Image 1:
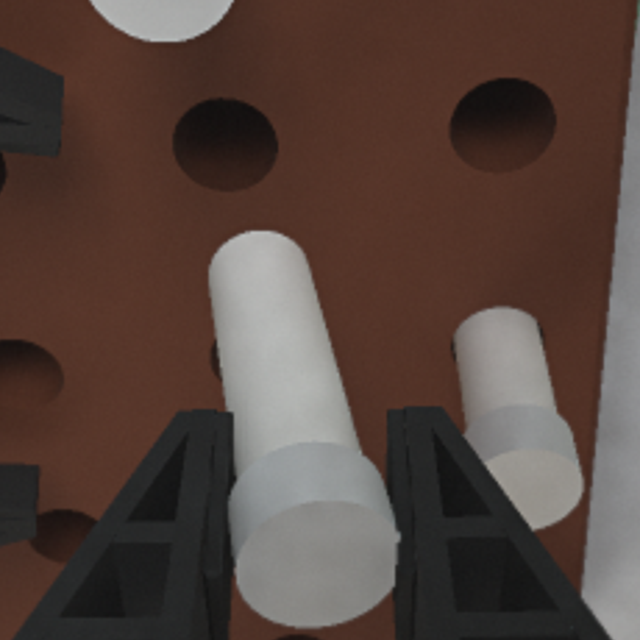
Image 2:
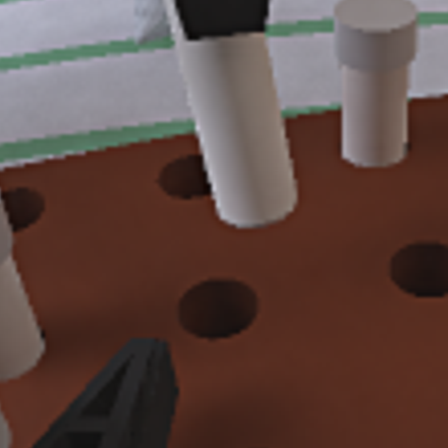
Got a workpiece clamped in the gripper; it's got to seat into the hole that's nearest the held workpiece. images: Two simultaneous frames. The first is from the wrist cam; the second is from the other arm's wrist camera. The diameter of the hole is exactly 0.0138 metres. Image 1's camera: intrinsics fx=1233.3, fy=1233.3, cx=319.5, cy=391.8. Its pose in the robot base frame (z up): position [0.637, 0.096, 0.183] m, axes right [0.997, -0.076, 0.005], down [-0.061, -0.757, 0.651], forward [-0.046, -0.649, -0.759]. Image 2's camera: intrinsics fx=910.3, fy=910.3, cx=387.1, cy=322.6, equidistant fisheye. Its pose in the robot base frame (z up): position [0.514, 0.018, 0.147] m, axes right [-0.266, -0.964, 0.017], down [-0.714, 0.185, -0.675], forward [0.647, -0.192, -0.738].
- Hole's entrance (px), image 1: [225, 146]
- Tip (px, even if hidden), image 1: [258, 272]
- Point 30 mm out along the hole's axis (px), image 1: [210, 279]
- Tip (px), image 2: [258, 207]
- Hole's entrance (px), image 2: [217, 307]
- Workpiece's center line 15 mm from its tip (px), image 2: [239, 123]
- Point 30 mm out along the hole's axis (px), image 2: [194, 162]
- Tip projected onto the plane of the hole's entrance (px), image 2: [266, 281]
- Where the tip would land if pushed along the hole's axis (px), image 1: [262, 202]

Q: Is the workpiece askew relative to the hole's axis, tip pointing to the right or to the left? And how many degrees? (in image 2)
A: 6° right

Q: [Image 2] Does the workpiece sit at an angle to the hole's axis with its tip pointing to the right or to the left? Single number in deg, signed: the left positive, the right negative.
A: -6

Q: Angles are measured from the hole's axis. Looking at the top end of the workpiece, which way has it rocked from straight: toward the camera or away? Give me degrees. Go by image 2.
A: Away from the camera, 8°

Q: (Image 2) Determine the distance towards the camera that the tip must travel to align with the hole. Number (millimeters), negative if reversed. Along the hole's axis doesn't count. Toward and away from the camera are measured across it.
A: 4.4

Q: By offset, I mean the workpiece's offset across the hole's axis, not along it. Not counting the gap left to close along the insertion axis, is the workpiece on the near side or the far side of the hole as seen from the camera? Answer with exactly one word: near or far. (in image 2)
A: far

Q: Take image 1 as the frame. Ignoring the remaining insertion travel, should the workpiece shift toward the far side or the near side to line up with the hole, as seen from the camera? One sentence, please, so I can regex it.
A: It should shift toward the near side.

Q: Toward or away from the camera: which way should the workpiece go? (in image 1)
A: Toward the camera
